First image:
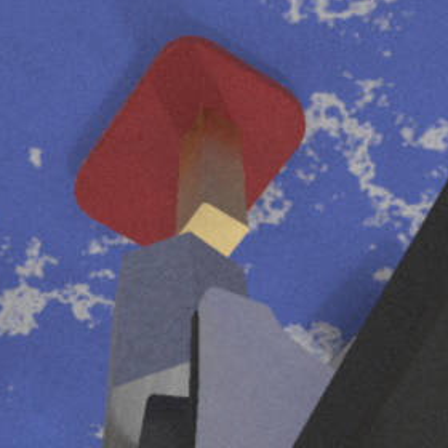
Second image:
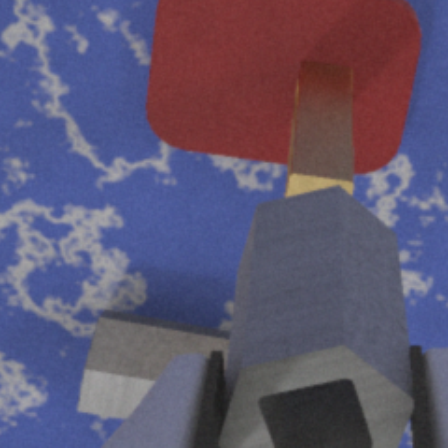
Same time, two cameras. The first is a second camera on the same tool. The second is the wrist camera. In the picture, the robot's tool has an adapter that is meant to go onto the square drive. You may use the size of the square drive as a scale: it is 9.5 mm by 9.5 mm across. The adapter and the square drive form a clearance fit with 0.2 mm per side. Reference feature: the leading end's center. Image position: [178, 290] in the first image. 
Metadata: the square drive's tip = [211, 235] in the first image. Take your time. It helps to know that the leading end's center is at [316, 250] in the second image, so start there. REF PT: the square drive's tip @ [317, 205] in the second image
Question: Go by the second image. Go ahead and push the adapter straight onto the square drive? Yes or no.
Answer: No. Swing the adapter's rear end 2° toward the viewer, pivoting on its leading end. Roll it 24° clockwise, as seen from its rear end. Move the adapter 5.9 mm away from the viewer. Then slide it straight on.
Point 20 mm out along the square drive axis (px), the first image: [212, 306]
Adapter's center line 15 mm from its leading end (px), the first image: [180, 356]
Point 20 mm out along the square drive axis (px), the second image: [313, 289]
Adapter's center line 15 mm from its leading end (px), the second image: [316, 332]
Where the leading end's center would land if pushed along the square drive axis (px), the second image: [320, 170]
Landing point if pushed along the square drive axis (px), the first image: [181, 221]
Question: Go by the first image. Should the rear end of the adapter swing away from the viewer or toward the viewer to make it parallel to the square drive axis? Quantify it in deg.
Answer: 0°
